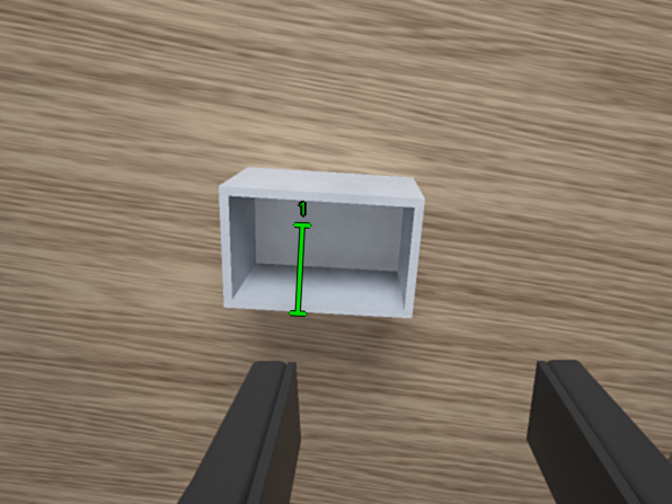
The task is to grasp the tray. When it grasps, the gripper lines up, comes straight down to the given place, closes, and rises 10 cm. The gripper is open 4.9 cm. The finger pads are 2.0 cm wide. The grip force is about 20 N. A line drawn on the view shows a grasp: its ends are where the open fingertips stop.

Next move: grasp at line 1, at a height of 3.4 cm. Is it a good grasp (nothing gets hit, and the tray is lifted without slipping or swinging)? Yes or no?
Yes
